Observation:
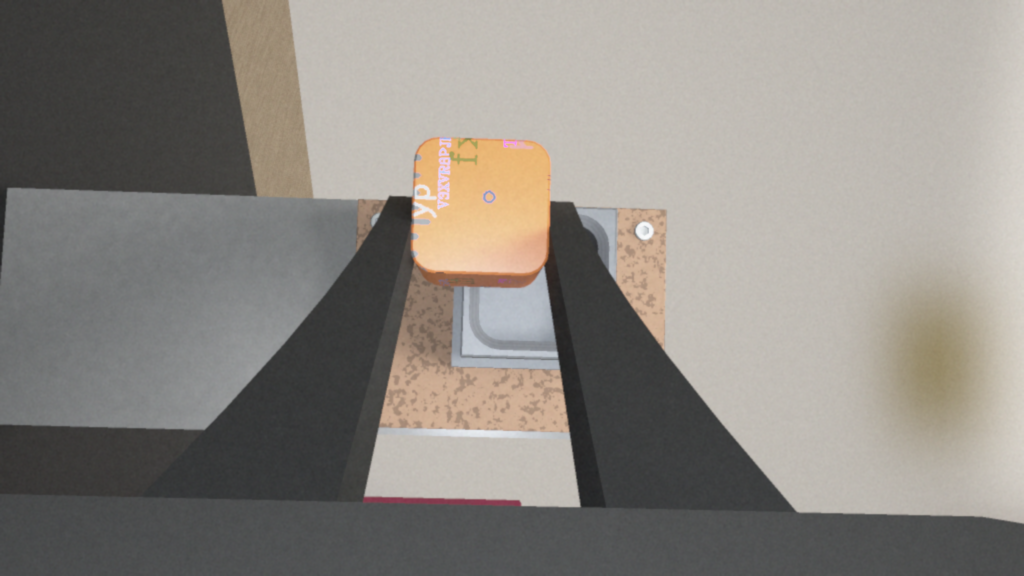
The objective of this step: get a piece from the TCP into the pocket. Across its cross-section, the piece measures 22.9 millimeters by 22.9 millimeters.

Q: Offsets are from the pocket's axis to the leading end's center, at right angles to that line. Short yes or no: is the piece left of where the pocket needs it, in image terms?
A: Yes

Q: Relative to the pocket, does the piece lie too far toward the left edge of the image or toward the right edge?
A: It lies too far toward the left edge.

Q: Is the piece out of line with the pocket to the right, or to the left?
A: left

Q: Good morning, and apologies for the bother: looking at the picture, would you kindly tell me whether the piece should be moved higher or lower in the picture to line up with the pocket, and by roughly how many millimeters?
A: Lower, by 9 mm

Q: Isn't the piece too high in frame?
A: Yes

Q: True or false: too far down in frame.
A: False
